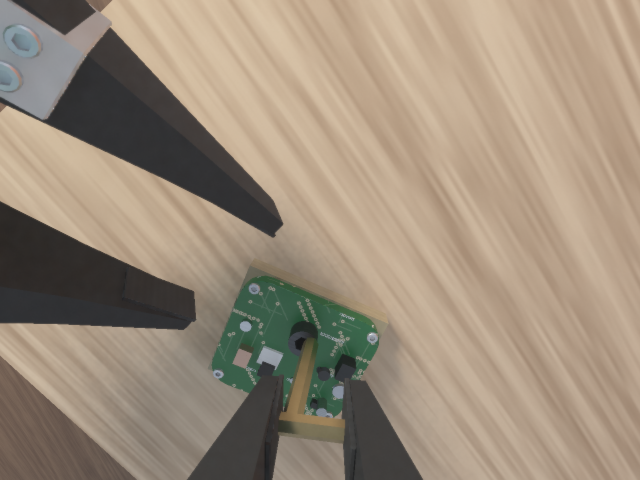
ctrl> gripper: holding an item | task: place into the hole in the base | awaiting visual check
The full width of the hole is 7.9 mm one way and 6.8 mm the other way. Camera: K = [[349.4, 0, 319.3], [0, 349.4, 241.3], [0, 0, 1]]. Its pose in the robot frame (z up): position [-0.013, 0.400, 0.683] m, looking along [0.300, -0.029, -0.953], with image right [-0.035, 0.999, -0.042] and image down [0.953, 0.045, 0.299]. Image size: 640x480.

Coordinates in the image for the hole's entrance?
(302, 344)

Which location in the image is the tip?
(311, 343)

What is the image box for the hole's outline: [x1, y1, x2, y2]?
[294, 337, 310, 351]

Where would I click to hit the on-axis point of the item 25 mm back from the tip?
(302, 377)

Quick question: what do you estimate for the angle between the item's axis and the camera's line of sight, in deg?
32

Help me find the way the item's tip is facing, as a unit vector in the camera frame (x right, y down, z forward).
[0.11, -0.25, 0.96]

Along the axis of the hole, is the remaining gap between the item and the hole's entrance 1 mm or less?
yes

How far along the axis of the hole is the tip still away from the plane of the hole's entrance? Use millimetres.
0.4 mm

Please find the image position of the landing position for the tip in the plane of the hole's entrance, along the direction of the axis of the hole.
(311, 342)

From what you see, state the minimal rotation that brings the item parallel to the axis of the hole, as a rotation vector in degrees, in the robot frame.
[-4, 3, 0]

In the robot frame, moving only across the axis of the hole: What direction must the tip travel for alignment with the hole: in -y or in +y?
-y

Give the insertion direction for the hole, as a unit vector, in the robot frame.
[0.00, 0.00, -1.00]

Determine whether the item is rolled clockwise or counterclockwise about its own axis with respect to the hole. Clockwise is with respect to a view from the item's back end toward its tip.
counterclockwise

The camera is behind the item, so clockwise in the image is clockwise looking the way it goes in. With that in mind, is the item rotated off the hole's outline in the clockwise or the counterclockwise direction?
It's rotated off in the counterclockwise direction.

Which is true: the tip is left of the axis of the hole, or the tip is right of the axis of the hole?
right

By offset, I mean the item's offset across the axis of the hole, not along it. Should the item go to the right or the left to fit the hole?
It should go to the left.

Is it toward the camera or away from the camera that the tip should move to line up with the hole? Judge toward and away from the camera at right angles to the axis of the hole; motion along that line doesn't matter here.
away

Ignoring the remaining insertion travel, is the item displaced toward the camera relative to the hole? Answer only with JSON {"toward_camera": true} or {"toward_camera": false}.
{"toward_camera": true}

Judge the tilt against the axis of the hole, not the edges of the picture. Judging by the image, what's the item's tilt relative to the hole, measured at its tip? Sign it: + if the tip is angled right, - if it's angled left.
4°

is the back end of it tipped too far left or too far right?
left

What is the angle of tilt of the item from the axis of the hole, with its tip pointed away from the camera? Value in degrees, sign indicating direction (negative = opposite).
2

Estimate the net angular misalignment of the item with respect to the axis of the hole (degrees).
5
